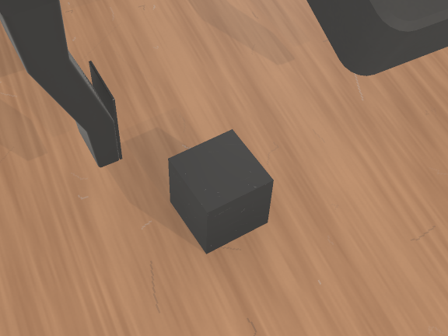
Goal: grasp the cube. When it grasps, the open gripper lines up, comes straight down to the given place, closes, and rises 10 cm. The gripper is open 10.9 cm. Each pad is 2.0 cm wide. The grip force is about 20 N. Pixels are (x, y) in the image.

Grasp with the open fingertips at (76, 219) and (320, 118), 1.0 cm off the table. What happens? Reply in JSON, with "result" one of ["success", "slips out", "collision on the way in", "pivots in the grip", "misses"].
{"result": "success"}
